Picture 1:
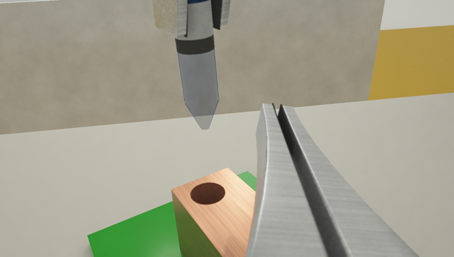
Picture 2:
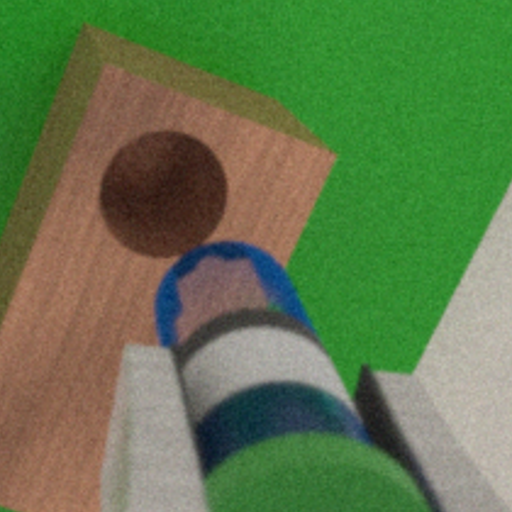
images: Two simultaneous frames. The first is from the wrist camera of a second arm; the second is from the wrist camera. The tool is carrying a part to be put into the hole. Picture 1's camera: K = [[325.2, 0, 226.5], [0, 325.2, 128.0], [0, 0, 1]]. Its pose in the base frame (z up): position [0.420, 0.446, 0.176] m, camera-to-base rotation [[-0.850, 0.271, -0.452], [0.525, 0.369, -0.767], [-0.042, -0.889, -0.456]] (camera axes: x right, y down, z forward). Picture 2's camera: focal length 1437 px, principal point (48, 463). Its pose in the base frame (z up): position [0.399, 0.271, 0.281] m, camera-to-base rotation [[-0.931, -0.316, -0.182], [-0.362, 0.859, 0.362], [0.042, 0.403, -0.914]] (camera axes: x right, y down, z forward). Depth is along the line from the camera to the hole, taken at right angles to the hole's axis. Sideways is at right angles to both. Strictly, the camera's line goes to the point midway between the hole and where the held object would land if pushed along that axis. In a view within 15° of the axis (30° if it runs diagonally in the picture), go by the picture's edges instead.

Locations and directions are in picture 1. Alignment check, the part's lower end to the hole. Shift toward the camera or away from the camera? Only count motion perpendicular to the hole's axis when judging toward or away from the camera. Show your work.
Picture 1: leading end at (205, 127), hole at (207, 193)
Picture 2: leading end at (212, 272), hole at (163, 195)
Let g be the gap along the axis, d the offset away from picture 1's camera, and s the offset to the right in picture 1
s ≈ 1.5 mm
In picture 1 it looks 33.3 mm out along the axis: 0.79 g + 0.62 d = 33.3
In picture 2 it looks 1.3 mm across the axis (right is positive): 0.96 d + 0.26 s = 1.3
Solving: g = 41.4 mm, d = 0.9 mm
=> Toward

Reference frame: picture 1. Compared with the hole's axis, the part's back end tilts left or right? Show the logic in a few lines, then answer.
Leading end at (205, 127)
50 mm back along its center line: (193, 30)
If it were straight, that would be at (197, 29)
The difference has a component of 3.5 px left
At about 2.24 px/mm, that's 3.5 / 2.24 = 1.6 mm
Its back end leans asin(1.6 / 50) = 2° that way, so its leading end points right
=> Left

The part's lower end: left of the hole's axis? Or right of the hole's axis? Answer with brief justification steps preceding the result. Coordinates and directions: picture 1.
Leading end at (205, 127), hole at (207, 193)
Gap along the axis ≈ 41.7 mm
Pushed straight in, it lands at (210, 191)
Its miss has a component of 2.5 px right
Scale that way ≈ 1.73 px/mm
Offset = 2.5 / 1.73 = 1.4 mm
=> Right

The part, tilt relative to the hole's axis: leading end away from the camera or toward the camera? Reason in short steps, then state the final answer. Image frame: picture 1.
If it were straight, the part would be seen about 63° from end-on
It's seen about 61° from end-on
Its back end leans 63 - 61 = 2° toward the camera, so its leading end points away from the camera
=> Away
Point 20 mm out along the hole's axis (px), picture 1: (205, 163)
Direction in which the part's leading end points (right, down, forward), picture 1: [0.07, 0.87, 0.50]
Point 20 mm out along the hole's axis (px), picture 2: (179, 227)
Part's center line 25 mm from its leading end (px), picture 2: (232, 335)
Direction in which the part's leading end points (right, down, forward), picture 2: [0.01, -0.41, 0.91]
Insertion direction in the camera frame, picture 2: [-0.04, -0.40, 0.91]
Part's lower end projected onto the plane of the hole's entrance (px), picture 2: (173, 198)

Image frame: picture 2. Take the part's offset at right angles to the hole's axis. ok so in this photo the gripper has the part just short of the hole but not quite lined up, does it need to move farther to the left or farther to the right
farther to the left

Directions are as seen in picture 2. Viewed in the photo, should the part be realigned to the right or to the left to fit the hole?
Left
